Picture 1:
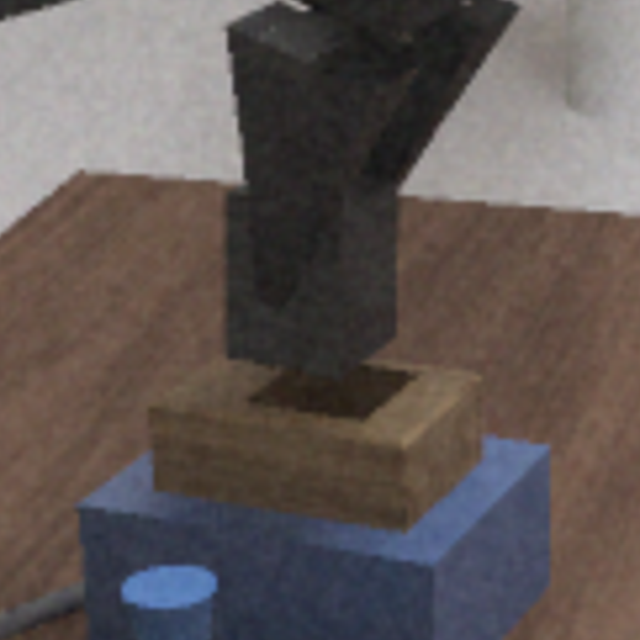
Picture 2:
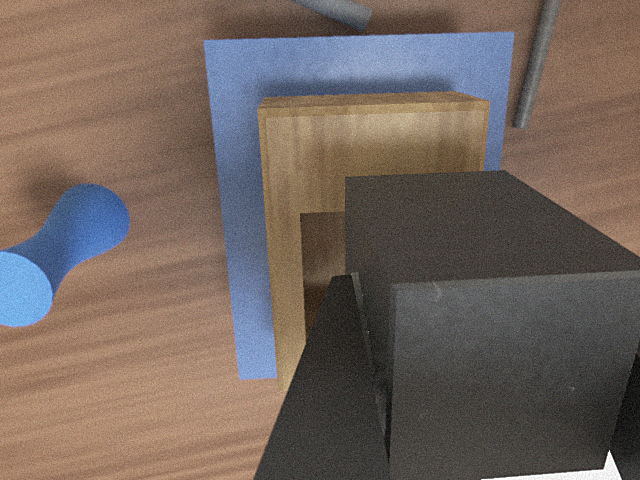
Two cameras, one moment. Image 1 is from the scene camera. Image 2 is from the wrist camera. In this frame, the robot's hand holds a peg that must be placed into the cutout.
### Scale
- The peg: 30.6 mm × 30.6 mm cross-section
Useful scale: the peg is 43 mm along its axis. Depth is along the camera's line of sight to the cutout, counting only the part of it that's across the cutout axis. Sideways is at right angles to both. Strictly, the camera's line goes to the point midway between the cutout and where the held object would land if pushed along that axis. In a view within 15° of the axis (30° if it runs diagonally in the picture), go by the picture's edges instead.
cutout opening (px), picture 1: [333, 387]
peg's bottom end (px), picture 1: [312, 349]
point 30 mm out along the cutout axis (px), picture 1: [329, 275]
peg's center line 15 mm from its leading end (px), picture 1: [312, 293]
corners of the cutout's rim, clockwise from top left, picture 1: [242, 402], [304, 355], [420, 373], [363, 422]
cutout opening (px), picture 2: [375, 278]
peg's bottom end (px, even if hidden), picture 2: [420, 246]
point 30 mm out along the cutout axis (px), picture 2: [402, 359]
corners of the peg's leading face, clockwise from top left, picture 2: [347, 178], [500, 172], [483, 305], [347, 313]
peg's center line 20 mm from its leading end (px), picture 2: [451, 295]
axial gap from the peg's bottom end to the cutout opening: 6 mm
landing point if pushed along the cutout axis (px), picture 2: [414, 235]
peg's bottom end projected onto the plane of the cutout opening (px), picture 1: [312, 370]
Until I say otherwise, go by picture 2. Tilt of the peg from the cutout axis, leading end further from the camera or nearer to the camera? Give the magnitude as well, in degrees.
2.2 degrees nearer
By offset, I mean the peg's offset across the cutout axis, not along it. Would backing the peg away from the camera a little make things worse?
No
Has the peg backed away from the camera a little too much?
No
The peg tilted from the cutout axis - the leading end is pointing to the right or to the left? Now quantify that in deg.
0.6 degrees left
